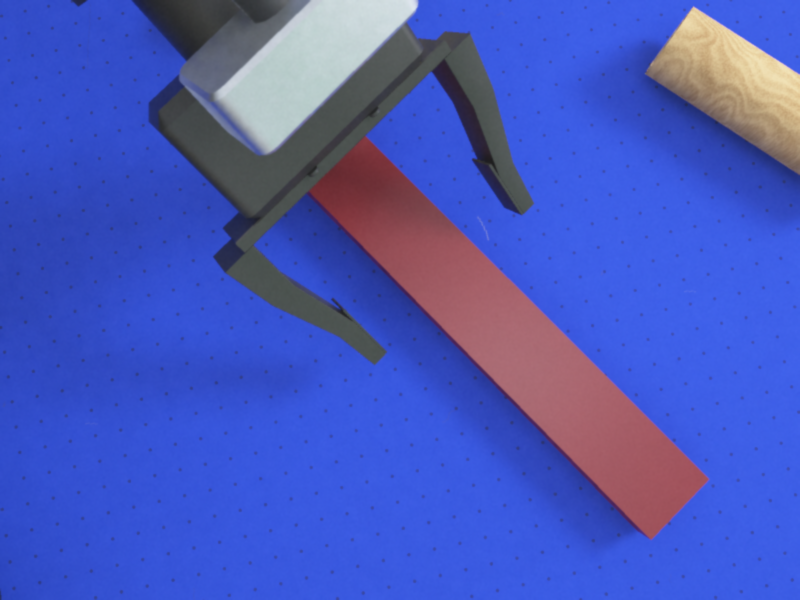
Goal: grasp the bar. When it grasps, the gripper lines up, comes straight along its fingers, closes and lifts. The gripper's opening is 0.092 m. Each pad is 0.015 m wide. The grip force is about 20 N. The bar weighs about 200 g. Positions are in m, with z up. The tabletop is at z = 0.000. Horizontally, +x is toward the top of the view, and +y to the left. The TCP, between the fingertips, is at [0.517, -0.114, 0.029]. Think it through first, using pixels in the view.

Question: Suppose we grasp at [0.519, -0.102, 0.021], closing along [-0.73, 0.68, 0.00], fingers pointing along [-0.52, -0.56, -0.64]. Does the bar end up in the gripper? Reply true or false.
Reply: Open fingertips: [359, 345] and [484, 211]
Their height above the table: 0.021 m
Way in: clear.
The fingers overlap it by 0.008 m from their tips.
Width at the pads: 0.040 m
Once gripped, the pads press on it head-on.
Weight: about 200 g
Center of mass: [477, 308]
The pads can hold that.
Answer: true
